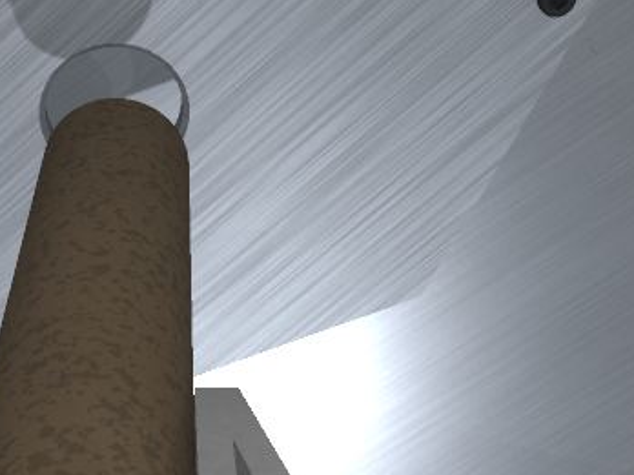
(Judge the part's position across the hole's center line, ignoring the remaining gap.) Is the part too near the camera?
Yes

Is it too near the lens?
Yes

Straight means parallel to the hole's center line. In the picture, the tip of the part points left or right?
right

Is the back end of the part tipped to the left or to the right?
left

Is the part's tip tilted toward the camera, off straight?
No.
